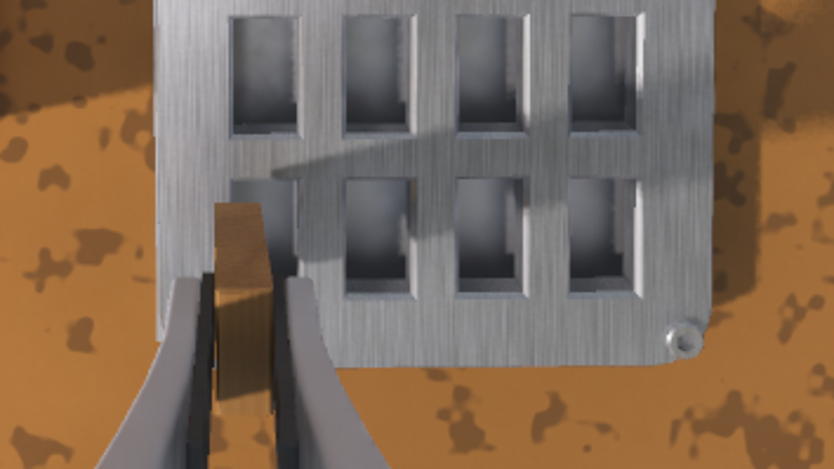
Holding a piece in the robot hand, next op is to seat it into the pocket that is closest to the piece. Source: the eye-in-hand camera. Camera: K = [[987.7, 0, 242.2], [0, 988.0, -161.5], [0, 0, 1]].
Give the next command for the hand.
Swing the piece's rear end 2° left and 4° away from the camera, pivoting on its tip. Move the piece 5 mm right and 2 mm away from the camera. Then slide it straight in.
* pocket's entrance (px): (266, 239)
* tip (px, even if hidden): (237, 252)
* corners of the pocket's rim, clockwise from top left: (234, 182), (299, 182), (299, 296), (234, 296)
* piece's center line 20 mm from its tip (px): (241, 306)
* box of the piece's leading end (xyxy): [217, 204, 257, 300]
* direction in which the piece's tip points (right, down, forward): [-0.03, 0.03, 1.00]
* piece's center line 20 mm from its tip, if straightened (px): (236, 315)
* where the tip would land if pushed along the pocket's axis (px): (237, 227)
